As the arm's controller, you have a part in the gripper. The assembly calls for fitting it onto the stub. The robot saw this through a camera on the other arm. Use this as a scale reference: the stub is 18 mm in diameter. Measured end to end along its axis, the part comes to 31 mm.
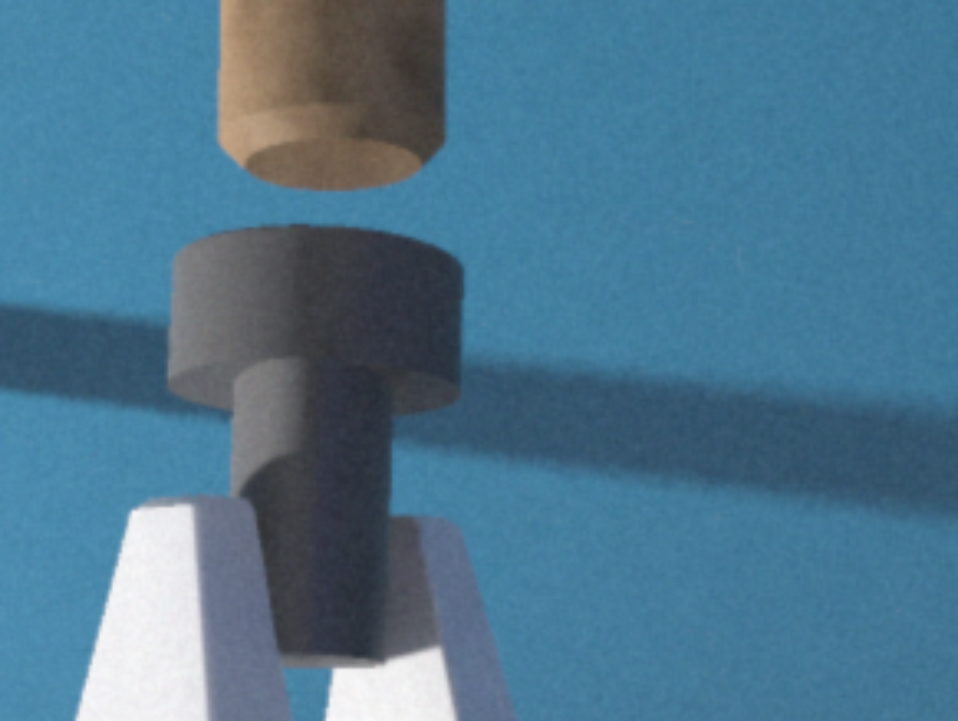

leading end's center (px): (318, 266)
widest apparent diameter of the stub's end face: 176 px
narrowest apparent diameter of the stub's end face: 53 px
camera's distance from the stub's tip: 13.7 cm
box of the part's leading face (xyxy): [173, 223, 463, 303]
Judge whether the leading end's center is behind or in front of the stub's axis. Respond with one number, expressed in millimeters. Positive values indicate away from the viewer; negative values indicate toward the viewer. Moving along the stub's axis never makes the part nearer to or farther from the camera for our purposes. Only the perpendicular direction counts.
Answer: 2
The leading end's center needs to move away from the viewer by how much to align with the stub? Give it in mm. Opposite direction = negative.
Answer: -2
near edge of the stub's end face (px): (333, 138)
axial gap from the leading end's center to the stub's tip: 8 mm
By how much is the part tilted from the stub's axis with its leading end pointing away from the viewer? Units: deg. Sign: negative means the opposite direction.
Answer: 1.9
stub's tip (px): (332, 165)
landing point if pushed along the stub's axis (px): (318, 173)
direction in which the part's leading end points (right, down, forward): [0.04, -0.99, 0.15]
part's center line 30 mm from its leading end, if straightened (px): (318, 645)
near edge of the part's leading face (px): (318, 223)
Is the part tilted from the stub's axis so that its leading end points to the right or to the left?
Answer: right
